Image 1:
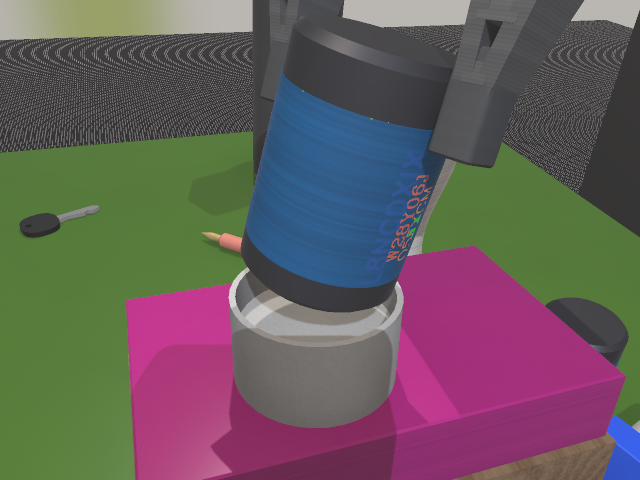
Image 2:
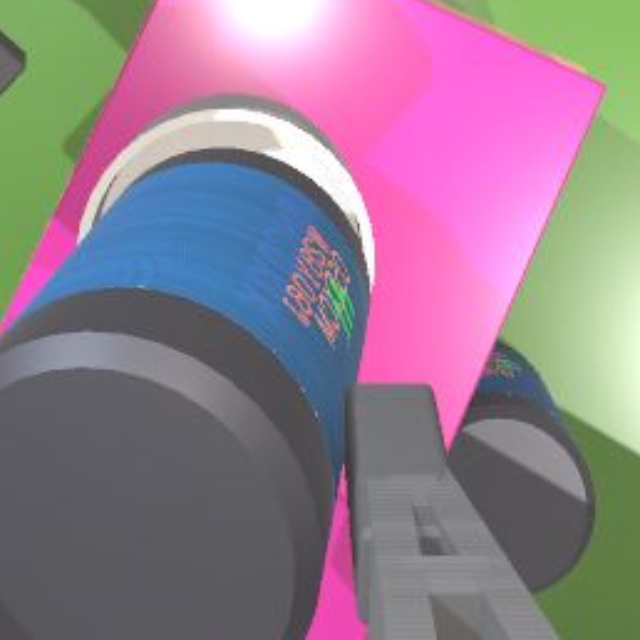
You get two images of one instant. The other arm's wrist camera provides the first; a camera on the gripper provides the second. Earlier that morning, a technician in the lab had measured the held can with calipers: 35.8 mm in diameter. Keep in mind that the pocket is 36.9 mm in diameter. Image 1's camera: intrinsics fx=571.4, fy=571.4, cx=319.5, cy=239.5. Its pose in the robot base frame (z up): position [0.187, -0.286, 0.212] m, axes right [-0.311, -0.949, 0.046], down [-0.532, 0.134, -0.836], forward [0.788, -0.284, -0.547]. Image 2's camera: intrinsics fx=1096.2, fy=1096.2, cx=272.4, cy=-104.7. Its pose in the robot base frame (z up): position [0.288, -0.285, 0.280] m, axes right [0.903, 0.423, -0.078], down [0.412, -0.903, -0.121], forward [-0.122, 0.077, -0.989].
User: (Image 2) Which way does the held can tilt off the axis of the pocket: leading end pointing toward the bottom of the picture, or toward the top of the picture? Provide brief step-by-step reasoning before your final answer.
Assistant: Leading end at (232, 278)
50 mm back along its center line: (109, 539)
If it were straight, that would be at (210, 436)
The difference has a component of 110.8 px toward the bottom of the picture
At about 12.53 px/mm, that's 110.8 / 12.53 = 8.8 mm
Its tail end leans asin(8.8 / 50) = 10° that way, so its leading end points toward the top of the picture
Answer: up
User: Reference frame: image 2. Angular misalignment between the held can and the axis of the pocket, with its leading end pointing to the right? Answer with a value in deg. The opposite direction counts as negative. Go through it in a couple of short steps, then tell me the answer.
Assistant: Leading end at (232, 278)
50 mm back along its center line: (109, 539)
If it were straight, that would be at (210, 436)
The difference has a component of 101.6 px to the left
At about 12.02 px/mm, that's 101.6 / 12.02 = 8.5 mm
Its tail end leans asin(8.5 / 50) = 10° that way, so its leading end points to the right
Answer: 10
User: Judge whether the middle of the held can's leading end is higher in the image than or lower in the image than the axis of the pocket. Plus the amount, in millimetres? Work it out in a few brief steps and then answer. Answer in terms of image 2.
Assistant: Leading end at (232, 278), pocket at (225, 260)
Gap along the axis ≈ 5.2 mm
Pushed straight in, it lands at (234, 268)
Its miss has a component of 7.9 px toward the bottom of the picture
Scale that way ≈ 7.7 px/mm
Offset = 7.9 / 7.7 = 1.0 mm
Answer: lower, 1.0 mm
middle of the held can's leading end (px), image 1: (316, 268)
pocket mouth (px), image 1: (316, 291)
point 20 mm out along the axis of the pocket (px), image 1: (317, 213)
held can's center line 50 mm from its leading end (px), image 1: (385, 49)
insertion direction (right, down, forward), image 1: [-0.02, 0.88, 0.48]
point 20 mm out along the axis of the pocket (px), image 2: (217, 303)
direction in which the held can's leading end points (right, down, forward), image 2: [0.17, -0.09, 0.98]
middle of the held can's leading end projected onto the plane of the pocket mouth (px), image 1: (316, 287)
